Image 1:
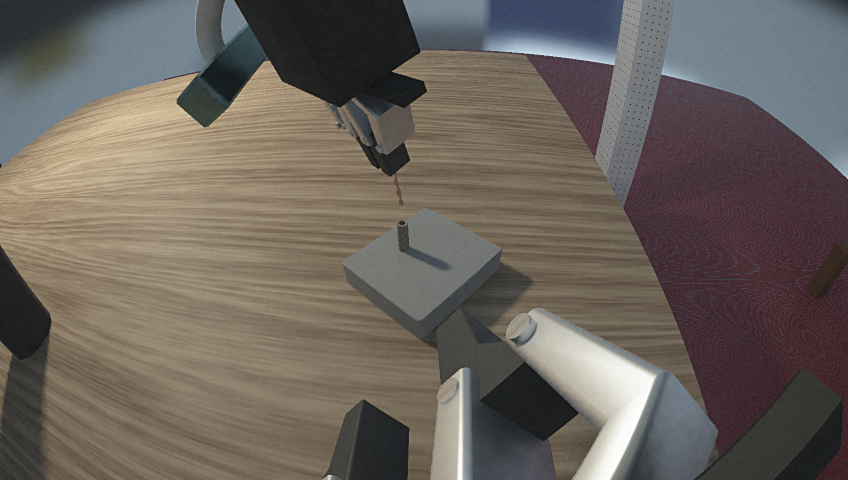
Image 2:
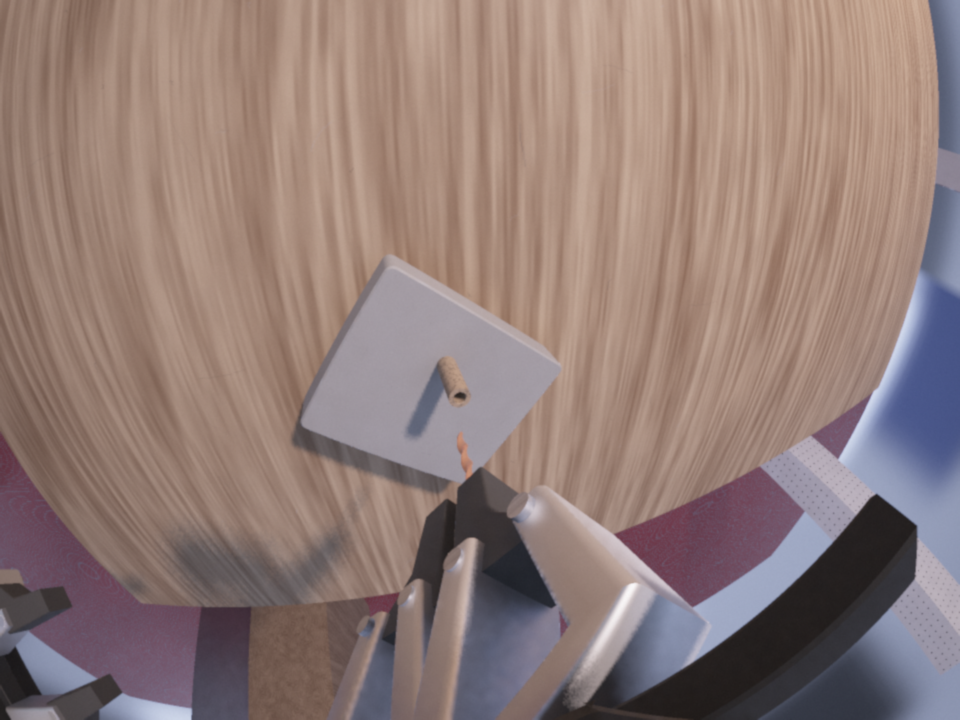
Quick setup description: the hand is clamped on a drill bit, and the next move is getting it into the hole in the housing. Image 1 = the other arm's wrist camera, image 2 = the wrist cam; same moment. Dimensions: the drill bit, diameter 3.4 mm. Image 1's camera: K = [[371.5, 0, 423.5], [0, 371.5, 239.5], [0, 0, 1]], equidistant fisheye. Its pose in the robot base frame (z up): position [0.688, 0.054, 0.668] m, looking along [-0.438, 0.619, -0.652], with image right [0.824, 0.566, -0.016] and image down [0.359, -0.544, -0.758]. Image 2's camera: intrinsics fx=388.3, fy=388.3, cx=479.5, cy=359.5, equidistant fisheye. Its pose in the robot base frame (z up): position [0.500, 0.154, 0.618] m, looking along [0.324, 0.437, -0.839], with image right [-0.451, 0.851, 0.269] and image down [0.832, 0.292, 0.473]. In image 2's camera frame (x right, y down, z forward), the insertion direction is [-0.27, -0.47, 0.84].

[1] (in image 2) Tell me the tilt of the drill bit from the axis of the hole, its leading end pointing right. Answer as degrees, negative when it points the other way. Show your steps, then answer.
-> Leading end at (459, 435)
10 mm back along its center line: (464, 454)
If it were straight, that would be at (467, 457)
The difference has a component of 1.9 px left
At about 3.42 px/mm, that's 1.9 / 3.42 = 0.6 mm
Its back end leans asin(0.6 / 10) = 3° that way, so its leading end points right
Answer: 3

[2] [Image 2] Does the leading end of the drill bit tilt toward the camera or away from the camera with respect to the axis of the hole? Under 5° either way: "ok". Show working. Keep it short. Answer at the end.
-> If it were straight, the drill bit would be seen about 42° from end-on
It's seen about 35° from end-on
Its back end leans 42 - 35 = 7° toward the camera, so its leading end points away from the camera
Answer: Away
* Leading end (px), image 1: (401, 204)
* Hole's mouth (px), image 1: (402, 222)
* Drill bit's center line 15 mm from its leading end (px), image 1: (397, 186)
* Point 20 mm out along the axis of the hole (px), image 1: (400, 199)
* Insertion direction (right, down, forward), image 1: [0.02, 0.76, 0.65]
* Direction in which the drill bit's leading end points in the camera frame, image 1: [0.12, 0.70, 0.70]
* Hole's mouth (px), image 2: (459, 398)
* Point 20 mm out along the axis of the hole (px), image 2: (474, 433)
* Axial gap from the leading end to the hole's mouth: 18.6 mm
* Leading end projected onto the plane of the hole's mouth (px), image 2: (447, 402)
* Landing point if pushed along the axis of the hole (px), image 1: (402, 226)

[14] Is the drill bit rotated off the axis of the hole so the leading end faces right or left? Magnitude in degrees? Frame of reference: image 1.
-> Right, 7°

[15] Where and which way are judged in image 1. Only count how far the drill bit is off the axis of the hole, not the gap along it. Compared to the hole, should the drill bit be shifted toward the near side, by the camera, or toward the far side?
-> Toward the far side, 4.5 mm.

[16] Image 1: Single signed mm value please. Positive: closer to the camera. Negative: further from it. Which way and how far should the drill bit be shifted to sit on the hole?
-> -4.5
